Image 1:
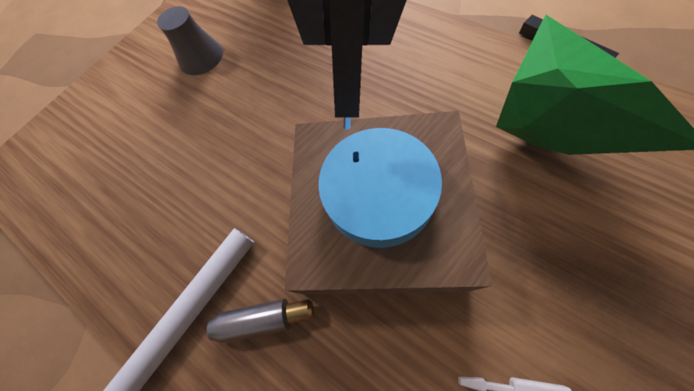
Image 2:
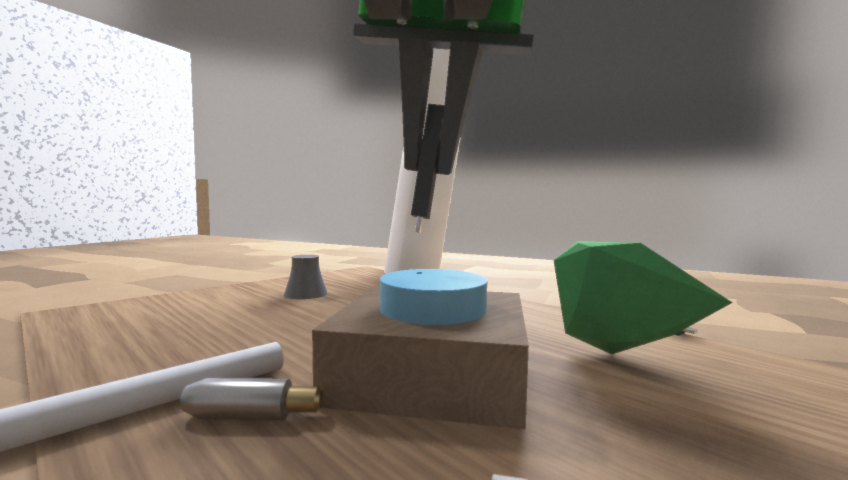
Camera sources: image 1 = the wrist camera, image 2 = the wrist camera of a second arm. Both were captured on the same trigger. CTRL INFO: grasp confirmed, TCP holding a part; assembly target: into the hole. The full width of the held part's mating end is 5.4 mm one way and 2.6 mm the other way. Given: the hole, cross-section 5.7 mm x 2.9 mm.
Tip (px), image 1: [347, 124]
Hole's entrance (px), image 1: [355, 156]
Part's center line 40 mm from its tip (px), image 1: [347, 18]
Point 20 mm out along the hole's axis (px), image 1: [351, 132]
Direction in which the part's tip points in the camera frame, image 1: [0.00, 0.52, 0.85]
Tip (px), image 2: [417, 232]
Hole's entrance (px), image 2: [419, 273]
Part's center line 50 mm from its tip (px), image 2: [432, 141]
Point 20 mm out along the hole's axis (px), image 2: [419, 235]
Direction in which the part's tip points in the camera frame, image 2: [-0.16, 0.99, -0.05]
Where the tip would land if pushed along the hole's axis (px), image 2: [417, 272]
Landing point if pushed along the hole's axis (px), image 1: [352, 152]
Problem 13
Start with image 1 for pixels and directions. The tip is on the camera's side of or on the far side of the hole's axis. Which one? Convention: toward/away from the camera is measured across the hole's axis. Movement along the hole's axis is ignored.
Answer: Far side
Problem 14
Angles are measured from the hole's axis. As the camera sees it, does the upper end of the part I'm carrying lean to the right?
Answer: Yes
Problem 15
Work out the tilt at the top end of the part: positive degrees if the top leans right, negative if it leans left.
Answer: +7.9°
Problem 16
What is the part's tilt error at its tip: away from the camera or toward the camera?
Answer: The tip is off by 8.6° toward the camera.
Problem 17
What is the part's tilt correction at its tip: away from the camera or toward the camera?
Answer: The tip needs 8.6° away from the camera.
